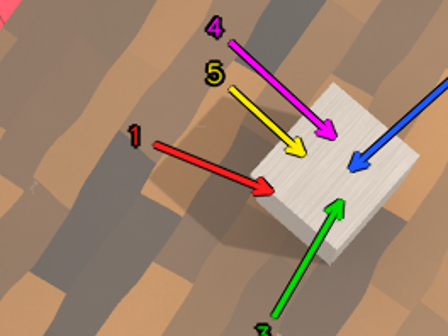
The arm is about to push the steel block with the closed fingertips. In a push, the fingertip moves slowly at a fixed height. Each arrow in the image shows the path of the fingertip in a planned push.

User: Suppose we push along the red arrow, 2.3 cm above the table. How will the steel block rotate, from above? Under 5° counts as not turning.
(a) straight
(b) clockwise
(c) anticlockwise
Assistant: c
